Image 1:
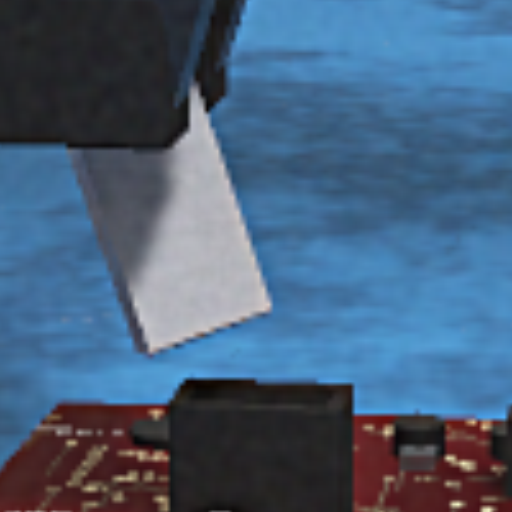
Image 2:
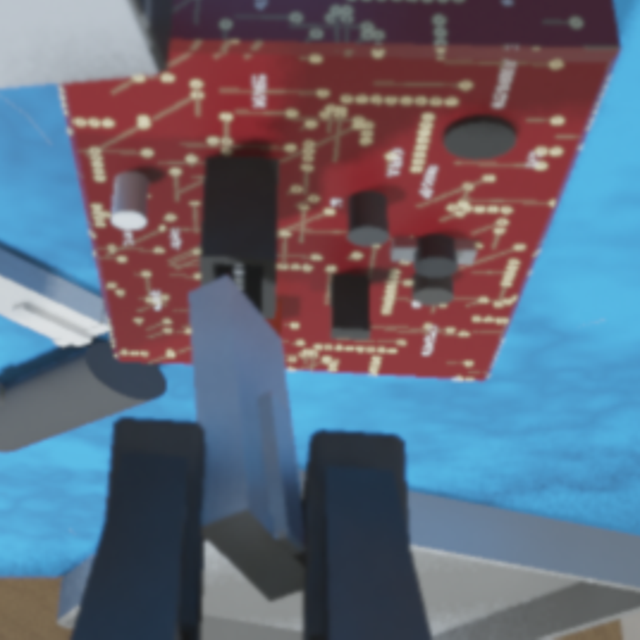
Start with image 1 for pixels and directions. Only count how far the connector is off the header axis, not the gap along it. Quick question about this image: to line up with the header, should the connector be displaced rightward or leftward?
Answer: It should be displaced rightward.
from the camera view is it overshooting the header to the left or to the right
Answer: to the left
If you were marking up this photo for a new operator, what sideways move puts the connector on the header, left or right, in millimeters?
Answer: Right, 4.6 mm
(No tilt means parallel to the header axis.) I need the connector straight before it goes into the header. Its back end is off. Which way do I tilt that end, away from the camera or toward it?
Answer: Toward the camera.
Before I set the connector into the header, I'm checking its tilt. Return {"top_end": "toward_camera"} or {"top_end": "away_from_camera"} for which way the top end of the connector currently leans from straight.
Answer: {"top_end": "away_from_camera"}
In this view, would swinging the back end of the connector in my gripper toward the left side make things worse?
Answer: Yes
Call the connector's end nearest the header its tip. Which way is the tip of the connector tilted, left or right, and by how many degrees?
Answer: Right, 18.0 degrees
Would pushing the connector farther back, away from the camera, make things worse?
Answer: Yes
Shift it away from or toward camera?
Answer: Toward
